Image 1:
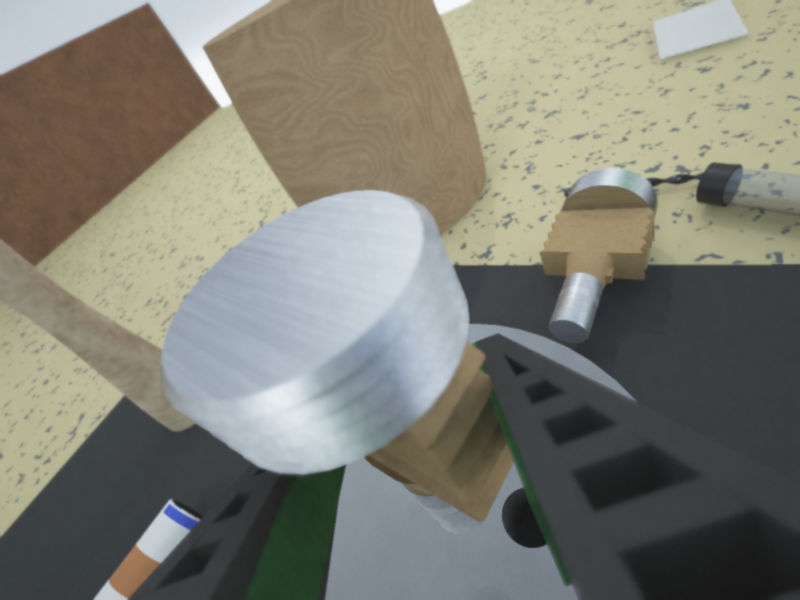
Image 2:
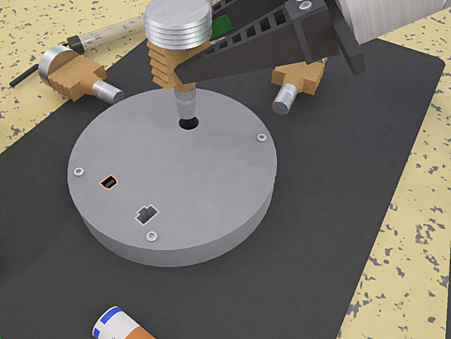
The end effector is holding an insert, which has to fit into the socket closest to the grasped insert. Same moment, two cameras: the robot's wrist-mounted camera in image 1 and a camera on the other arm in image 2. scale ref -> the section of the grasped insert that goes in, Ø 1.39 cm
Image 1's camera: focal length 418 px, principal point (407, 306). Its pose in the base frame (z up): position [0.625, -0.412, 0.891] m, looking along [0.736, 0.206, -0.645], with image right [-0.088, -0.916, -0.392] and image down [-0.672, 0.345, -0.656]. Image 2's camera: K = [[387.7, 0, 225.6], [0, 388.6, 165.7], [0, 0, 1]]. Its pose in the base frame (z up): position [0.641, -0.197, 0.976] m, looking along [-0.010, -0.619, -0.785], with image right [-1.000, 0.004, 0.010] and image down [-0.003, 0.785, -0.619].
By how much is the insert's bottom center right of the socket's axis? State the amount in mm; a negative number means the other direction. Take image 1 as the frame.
-12
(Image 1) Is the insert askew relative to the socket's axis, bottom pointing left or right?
Left
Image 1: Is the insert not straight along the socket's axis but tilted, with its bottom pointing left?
Yes
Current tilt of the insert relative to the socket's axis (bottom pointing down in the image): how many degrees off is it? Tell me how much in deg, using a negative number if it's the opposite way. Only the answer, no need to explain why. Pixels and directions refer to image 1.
+0.5
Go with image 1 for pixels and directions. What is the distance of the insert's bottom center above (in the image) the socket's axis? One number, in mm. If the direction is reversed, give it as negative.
-2
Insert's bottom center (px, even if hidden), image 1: (461, 502)
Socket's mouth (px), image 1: (530, 516)
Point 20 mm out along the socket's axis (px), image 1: (512, 487)
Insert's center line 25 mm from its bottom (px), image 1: (425, 454)
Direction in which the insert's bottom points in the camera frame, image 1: [0.36, 0.67, 0.65]
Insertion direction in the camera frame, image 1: [0.39, 0.66, 0.65]
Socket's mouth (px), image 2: (188, 122)
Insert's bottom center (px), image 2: (187, 112)
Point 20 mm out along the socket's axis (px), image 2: (186, 102)
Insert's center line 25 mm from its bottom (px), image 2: (184, 82)
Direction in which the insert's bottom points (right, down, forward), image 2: [0.00, 0.64, 0.77]
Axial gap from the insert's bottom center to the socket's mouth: 22 mm
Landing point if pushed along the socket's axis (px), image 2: (189, 134)
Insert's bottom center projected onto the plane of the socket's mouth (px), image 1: (486, 530)
